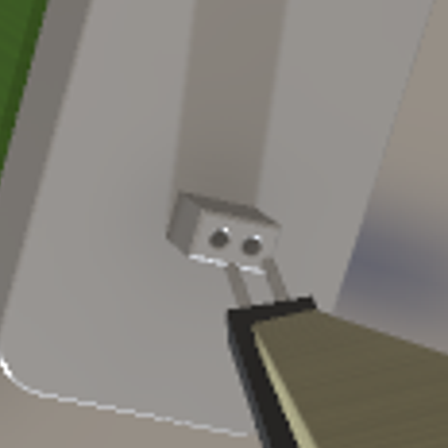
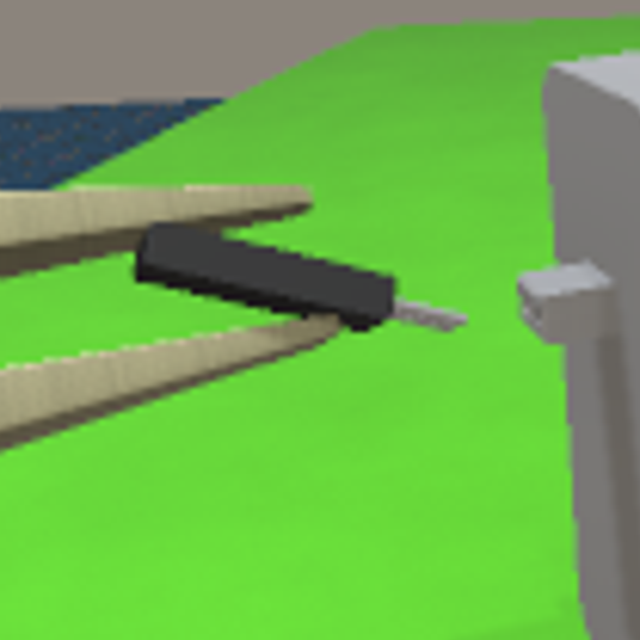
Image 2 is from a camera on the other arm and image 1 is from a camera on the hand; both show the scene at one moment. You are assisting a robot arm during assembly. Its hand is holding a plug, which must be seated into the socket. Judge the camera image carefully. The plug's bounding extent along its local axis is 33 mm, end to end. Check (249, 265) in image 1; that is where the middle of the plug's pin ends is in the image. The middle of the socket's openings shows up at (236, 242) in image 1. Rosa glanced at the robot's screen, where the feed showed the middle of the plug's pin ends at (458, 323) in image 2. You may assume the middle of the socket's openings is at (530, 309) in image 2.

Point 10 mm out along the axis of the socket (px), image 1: (271, 270)
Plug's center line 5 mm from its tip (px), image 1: (261, 297)
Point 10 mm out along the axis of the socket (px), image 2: (437, 325)
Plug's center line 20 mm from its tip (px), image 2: (270, 279)
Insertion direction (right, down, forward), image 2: [0.98, -0.17, 0.10]
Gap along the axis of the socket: 8.1 mm
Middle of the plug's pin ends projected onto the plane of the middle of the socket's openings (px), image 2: (534, 310)
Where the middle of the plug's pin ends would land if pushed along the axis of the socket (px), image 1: (222, 243)
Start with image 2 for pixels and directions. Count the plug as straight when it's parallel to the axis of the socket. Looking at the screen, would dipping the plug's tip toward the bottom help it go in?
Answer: No
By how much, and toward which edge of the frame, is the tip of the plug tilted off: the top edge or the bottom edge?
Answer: 22° toward the bottom edge
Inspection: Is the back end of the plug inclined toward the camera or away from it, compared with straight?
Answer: The back end is inclined 6° toward the camera.
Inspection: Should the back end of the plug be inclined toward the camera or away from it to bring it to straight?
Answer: The back end should be inclined 6° away from the camera.
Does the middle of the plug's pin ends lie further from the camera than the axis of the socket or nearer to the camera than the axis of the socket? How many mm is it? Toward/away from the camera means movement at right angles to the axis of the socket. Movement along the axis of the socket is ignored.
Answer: 1.5 mm nearer
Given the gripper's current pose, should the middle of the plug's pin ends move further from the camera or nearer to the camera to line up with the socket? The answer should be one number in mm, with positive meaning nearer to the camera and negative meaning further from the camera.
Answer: -1.5
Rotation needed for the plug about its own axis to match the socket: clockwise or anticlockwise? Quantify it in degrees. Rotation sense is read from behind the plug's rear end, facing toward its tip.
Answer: 27° clockwise
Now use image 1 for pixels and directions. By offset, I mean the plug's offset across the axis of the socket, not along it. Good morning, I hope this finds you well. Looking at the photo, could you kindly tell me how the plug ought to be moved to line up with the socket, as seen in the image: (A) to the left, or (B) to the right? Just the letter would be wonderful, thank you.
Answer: B
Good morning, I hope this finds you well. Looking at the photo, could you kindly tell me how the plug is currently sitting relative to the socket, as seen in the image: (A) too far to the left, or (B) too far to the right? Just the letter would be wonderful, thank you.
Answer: A
